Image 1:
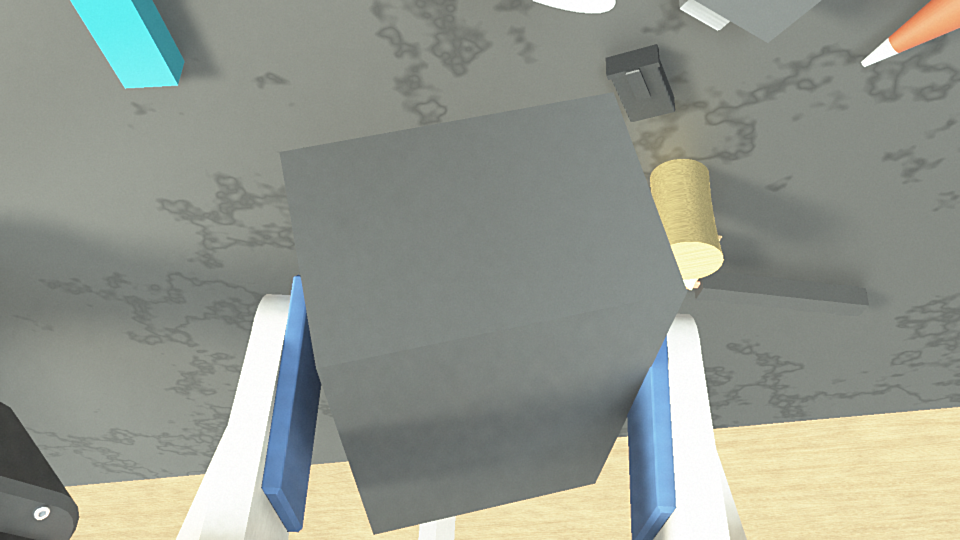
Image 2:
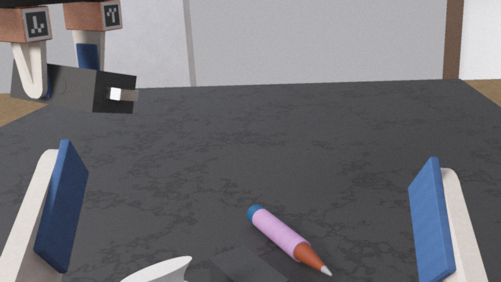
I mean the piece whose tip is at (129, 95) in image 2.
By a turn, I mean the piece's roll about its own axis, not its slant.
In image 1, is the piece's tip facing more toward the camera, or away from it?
Away
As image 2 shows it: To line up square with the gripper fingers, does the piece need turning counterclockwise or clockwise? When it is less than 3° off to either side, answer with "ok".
Counterclockwise
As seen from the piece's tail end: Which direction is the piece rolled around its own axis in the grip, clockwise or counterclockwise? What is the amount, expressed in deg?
16° counterclockwise
